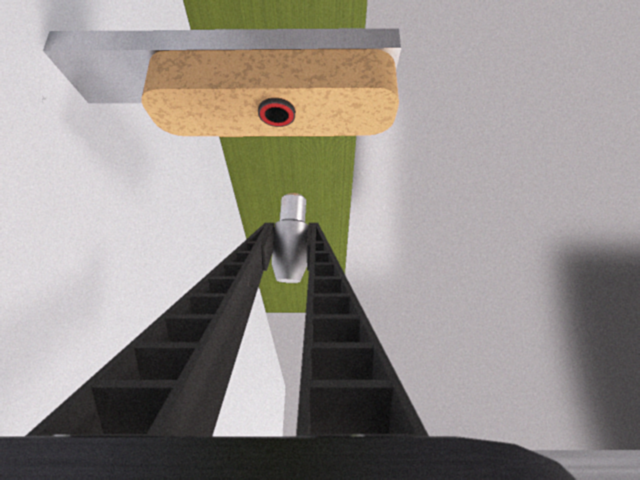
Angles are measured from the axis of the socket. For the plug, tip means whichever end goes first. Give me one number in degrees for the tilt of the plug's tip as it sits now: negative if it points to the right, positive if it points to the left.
-2.0°
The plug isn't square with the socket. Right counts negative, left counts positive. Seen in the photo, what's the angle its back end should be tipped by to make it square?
-2.0°
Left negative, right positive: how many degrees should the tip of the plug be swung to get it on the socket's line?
-2.0°
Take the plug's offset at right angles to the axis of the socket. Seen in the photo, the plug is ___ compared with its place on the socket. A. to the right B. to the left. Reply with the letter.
A
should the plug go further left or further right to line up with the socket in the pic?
further left
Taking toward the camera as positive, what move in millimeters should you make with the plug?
6.5 mm
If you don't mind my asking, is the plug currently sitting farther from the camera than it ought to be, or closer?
farther
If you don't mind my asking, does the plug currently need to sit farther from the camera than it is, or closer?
closer
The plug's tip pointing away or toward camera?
toward
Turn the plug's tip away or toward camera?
away
